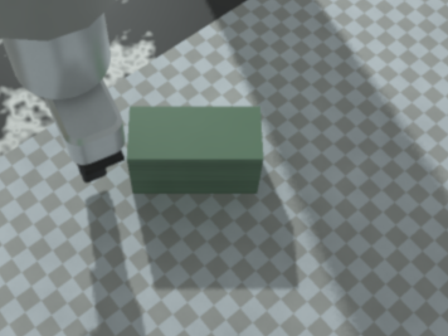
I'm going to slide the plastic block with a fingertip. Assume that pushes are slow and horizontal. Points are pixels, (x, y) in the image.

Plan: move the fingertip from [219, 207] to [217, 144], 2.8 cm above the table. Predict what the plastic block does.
It slides, and turns counterclockwise by about 35° (seen from above).
